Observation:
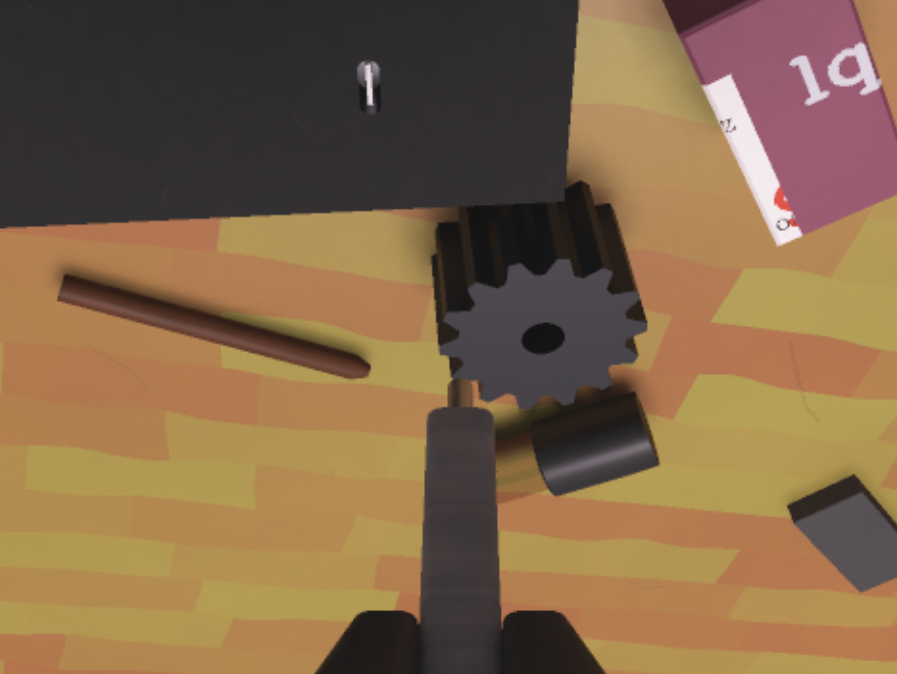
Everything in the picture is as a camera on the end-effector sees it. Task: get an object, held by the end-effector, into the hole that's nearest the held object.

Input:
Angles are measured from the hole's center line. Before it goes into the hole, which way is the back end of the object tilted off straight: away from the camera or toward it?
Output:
The back end is tilted 8° toward the camera.
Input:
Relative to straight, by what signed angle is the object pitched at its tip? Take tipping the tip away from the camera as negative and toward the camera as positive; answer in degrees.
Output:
-8°
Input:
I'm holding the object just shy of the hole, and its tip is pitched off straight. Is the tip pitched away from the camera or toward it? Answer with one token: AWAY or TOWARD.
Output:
AWAY
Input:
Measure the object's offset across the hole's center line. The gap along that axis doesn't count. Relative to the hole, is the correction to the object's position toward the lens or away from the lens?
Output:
Away from the lens
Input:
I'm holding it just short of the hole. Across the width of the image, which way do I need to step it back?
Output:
To the left.
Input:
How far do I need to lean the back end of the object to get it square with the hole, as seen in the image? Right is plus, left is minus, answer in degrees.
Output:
4°
